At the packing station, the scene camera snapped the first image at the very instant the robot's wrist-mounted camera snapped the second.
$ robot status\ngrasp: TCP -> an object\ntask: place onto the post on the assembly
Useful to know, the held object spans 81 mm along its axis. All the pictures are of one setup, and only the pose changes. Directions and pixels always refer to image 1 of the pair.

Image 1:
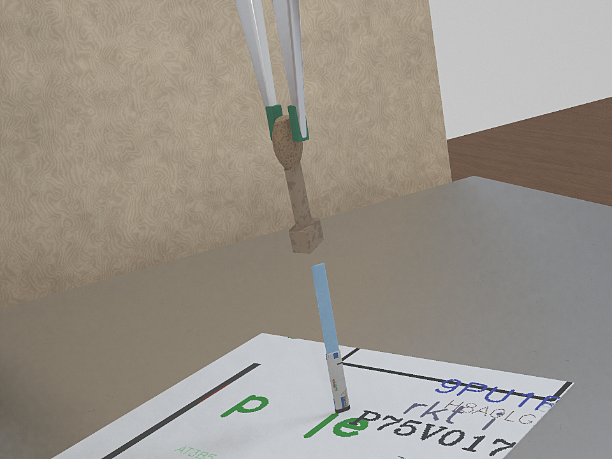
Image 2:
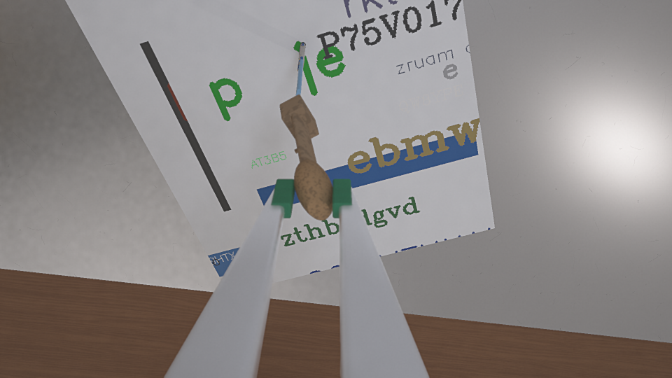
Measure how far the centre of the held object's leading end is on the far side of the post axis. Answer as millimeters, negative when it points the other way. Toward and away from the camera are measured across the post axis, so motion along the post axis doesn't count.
-2
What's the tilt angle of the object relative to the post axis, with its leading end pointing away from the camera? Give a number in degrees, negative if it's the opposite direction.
10
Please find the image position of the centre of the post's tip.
(317, 265)
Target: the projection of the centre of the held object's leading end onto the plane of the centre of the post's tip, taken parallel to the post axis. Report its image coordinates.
(312, 267)

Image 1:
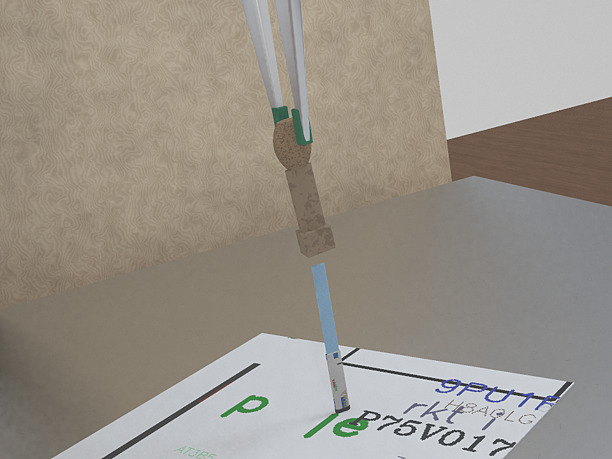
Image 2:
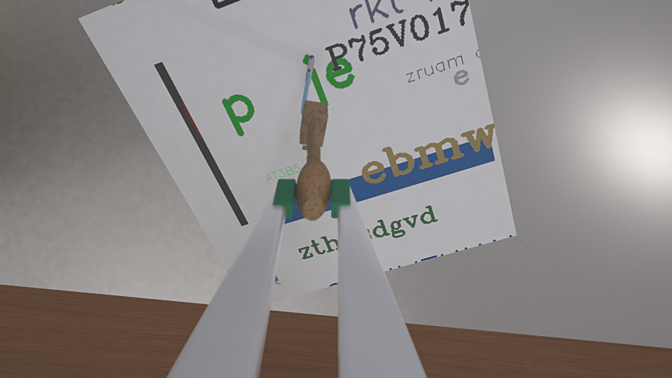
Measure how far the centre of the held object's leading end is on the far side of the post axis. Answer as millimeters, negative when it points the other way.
-6
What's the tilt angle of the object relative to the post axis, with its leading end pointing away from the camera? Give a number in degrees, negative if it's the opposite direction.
5
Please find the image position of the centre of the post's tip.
(317, 265)
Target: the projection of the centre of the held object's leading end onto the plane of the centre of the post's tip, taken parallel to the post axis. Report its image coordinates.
(321, 267)

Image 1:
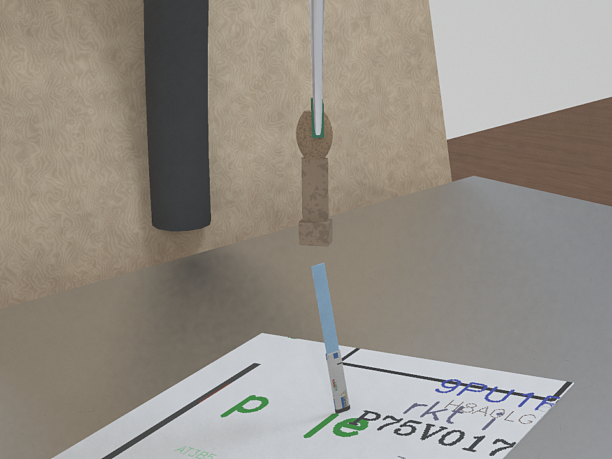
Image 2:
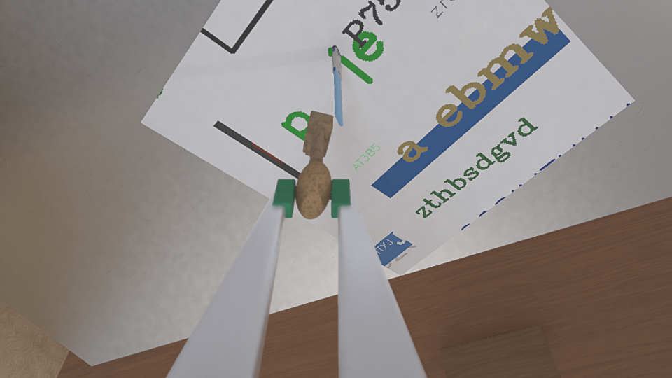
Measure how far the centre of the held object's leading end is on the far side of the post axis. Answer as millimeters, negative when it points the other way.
11
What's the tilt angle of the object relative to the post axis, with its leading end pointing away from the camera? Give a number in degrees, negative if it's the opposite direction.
-1
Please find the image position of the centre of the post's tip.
(317, 265)
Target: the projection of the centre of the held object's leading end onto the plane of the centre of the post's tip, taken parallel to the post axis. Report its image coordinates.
(318, 259)

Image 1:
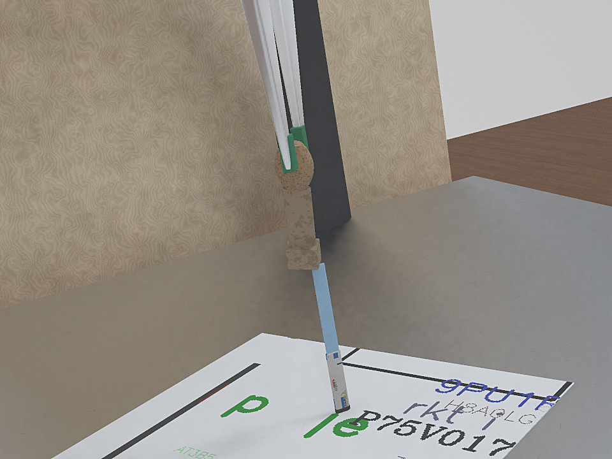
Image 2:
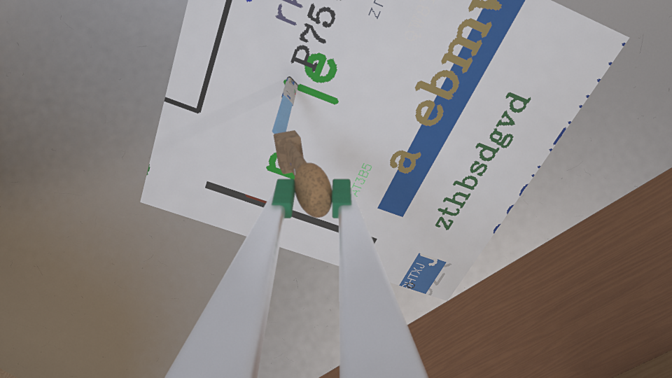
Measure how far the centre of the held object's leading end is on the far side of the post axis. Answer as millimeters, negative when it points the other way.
-2
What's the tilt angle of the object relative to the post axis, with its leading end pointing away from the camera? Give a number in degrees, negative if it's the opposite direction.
17
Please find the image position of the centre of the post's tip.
(317, 265)
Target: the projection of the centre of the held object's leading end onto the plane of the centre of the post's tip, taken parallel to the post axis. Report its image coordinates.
(305, 268)
